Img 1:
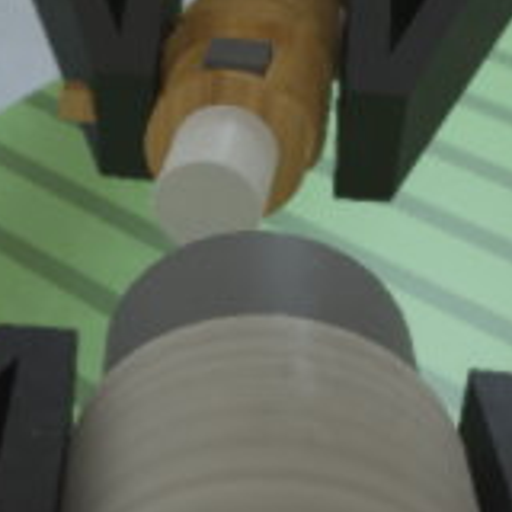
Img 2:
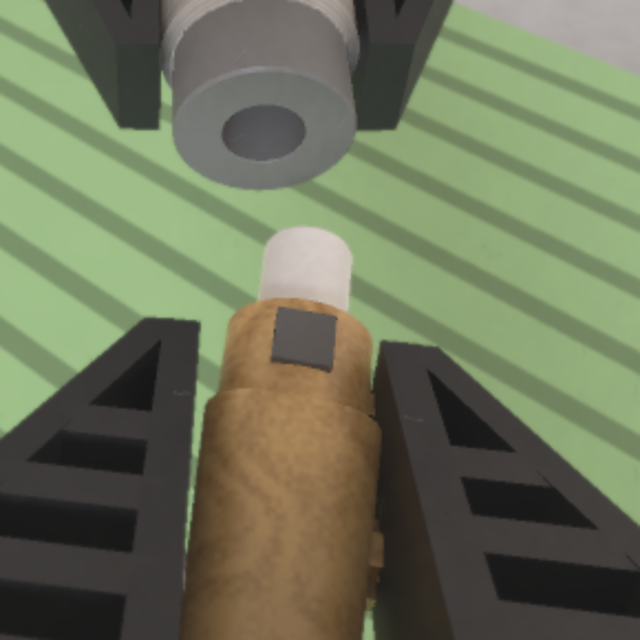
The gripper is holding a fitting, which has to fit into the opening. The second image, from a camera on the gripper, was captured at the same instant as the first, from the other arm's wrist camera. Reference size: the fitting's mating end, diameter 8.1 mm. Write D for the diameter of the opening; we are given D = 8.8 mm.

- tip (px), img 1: [206, 209]
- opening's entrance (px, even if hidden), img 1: [256, 358]
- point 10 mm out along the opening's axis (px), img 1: [252, 274]
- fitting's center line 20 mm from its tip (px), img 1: [243, 98]
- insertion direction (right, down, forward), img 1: [-0.14, 0.42, -0.90]
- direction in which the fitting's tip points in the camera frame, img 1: [-0.29, 0.39, -0.87]
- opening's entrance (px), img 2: [263, 134]
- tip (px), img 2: [308, 251]
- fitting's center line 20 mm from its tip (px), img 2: [287, 444]
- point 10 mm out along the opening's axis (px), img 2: [268, 208]
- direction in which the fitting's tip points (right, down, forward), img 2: [0.22, -0.75, 0.63]
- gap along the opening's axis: 16.3 mm
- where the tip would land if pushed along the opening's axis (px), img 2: [296, 125]
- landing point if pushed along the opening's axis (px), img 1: [206, 335]
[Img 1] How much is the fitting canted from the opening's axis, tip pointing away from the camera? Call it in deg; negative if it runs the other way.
-2
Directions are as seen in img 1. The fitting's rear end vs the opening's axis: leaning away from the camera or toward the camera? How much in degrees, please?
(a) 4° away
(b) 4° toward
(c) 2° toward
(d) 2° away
d
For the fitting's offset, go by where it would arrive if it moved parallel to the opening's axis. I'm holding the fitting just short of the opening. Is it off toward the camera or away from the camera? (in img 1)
It's off toward the camera.
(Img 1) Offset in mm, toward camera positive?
1.7 mm
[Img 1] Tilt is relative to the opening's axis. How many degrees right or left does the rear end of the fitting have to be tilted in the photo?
9° left.
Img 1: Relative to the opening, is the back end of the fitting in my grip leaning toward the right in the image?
Yes
